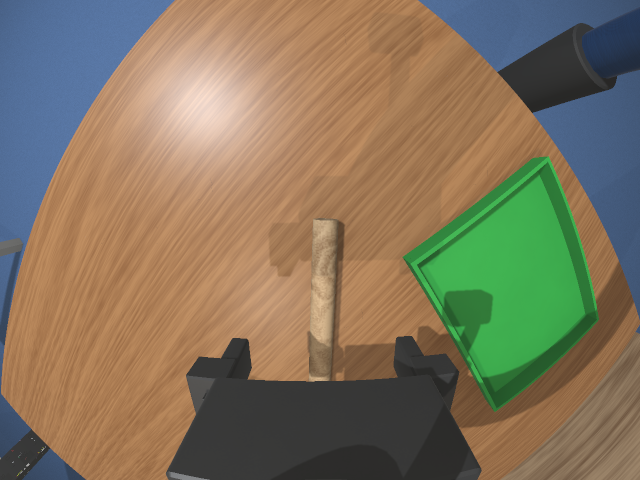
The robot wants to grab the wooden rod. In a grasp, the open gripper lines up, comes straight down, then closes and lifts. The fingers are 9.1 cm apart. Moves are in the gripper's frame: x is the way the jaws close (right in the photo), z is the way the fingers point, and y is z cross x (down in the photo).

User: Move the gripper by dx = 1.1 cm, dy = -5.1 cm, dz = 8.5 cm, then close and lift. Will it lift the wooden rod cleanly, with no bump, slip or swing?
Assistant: Yes
